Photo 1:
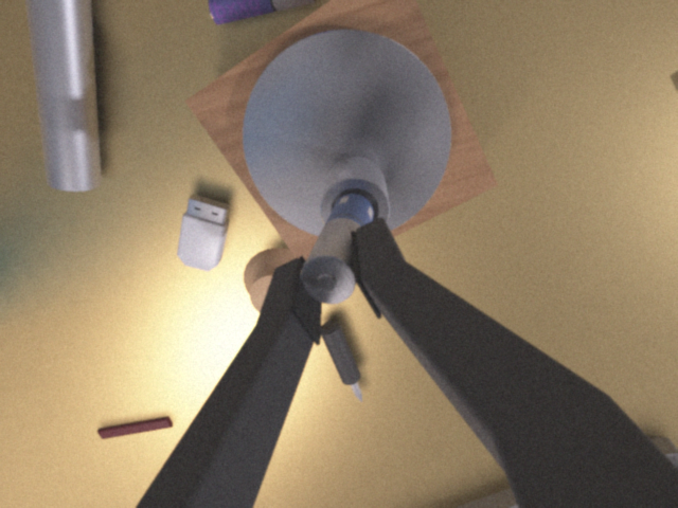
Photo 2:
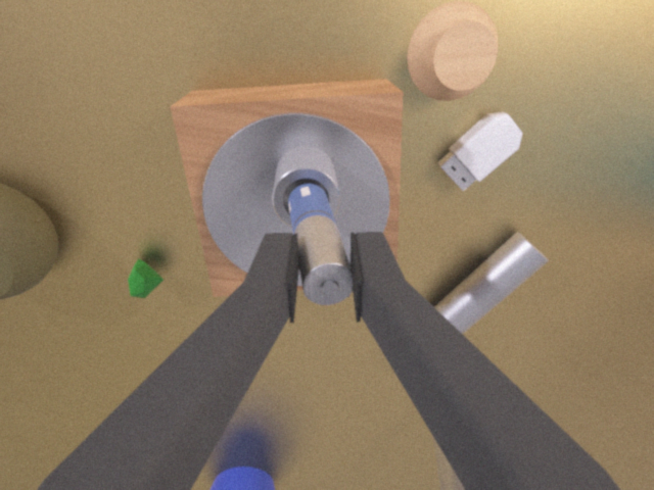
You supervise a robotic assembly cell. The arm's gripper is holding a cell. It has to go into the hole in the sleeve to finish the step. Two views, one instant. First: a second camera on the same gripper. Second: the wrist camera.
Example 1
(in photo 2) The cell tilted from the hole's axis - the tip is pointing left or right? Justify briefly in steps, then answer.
Tip at (307, 201)
50 mm back along its center line: (329, 285)
If it were straight, that would be at (310, 276)
The difference has a component of 18.8 px right
At about 3.77 px/mm, that's 18.8 / 3.77 = 5.0 mm
Its rear end leans asin(5.0 / 50) = 6° that way, so its tip points left
=> Left

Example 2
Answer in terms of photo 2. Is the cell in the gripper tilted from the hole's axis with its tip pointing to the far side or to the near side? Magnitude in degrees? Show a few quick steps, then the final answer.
Tip at (307, 201)
50 mm back along its center line: (329, 285)
If it were straight, that would be at (310, 276)
The difference has a component of 11.2 px to the far side
At about 3.14 px/mm, that's 11.2 / 3.14 = 3.6 mm
Its rear end leans asin(3.6 / 50) = 4° that way, so its tip points to the near side
=> Near side, 4°

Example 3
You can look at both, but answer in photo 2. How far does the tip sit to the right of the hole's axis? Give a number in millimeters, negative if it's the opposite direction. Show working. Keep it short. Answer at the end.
Tip at (307, 201), hole at (306, 200)
Gap along the axis ≈ 0.9 mm
Pushed straight in, it lands at (307, 200)
Its miss has a component of 1.5 px right
Scale that way ≈ 2.72 px/mm
Offset = 1.5 / 2.72 = 0.6 mm
=> 0.6
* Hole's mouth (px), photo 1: (354, 211)
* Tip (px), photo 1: (353, 212)
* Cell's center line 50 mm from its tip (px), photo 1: (327, 281)
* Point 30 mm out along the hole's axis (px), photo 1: (354, 248)
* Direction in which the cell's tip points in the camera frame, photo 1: [0.16, -0.43, 0.89]
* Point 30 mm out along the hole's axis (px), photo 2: (307, 238)
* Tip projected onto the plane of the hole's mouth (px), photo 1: (353, 211)
